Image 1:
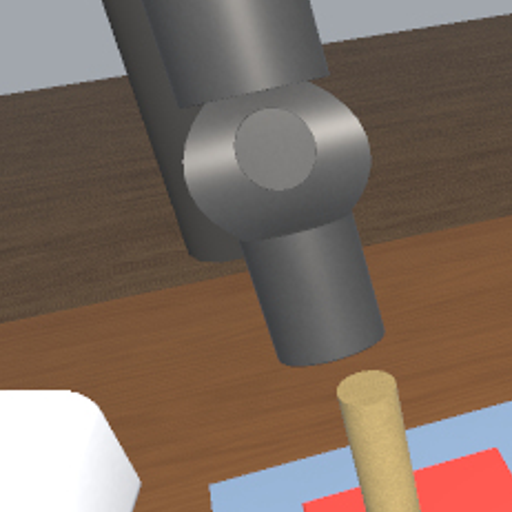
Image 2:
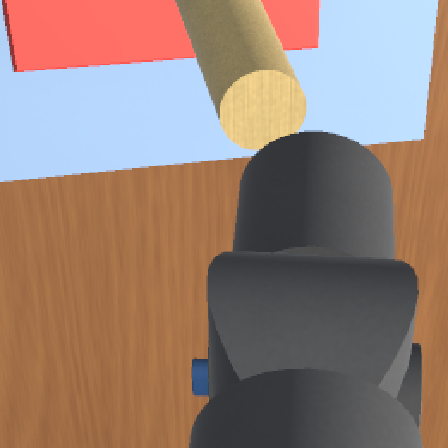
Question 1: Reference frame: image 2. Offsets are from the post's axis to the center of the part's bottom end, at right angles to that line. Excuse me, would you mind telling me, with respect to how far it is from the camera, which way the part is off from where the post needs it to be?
Too far from the camera
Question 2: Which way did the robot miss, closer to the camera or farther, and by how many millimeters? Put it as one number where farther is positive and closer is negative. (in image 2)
+6.4 mm
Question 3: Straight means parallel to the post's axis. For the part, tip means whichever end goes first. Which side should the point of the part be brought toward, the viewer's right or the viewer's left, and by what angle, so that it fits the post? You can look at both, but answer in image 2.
The viewer's left, 15.4°
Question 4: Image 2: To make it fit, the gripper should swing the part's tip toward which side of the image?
Left
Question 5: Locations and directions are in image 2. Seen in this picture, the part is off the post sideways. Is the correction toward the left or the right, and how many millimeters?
Toward the left, 2.2 mm
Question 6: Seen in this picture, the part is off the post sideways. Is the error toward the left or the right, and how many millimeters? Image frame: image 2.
Toward the right, 2.2 mm
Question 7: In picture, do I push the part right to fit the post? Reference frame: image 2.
No
